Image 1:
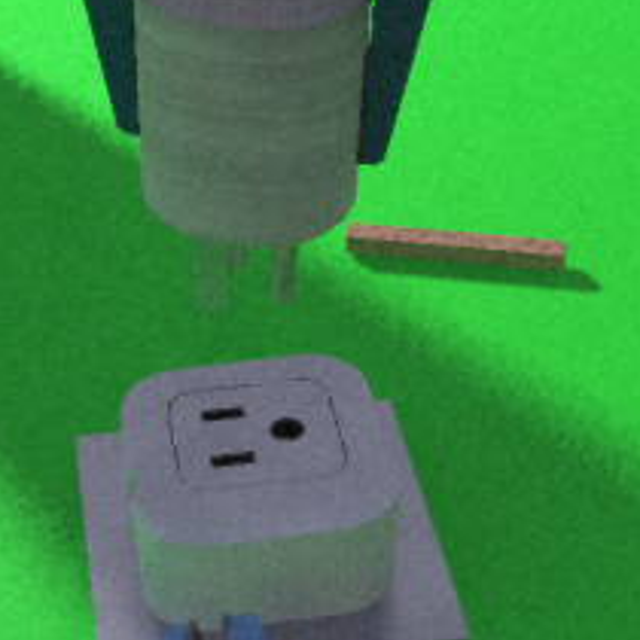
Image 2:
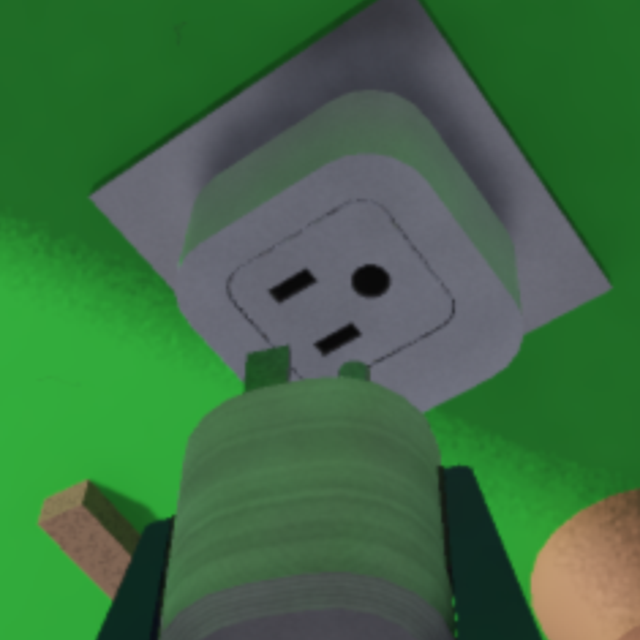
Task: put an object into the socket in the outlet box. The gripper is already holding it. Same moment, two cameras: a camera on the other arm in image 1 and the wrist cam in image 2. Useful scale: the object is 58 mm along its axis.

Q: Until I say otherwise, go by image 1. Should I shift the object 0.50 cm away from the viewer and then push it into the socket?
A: Not yet. That move goes the wrong way. Swing the object's rear end 2 degrees to the left, pivoting on its tip. Twist it 22 degrees anticlockwise, as seen from its rear end. Shift the object 0.50 cm toward the viewer. Then guide it straight in.
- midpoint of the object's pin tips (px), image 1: (248, 292)
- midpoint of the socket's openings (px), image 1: (255, 433)
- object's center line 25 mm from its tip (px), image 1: (250, 163)
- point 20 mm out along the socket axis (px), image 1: (253, 345)
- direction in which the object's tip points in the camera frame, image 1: [0.01, 0.67, 0.74]
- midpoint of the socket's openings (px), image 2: (340, 298)
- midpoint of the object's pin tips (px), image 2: (315, 379)
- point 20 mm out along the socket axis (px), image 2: (335, 372)
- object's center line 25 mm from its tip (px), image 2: (312, 493)
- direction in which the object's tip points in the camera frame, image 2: [0.02, -0.65, 0.76]
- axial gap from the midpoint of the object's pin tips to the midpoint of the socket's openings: 2.75 cm
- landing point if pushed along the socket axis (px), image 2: (324, 276)
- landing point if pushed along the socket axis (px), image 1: (252, 415)

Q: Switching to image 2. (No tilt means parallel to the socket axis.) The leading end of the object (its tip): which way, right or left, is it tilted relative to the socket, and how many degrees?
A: Left, 2°

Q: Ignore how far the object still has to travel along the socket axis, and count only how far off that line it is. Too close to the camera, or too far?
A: Too close.
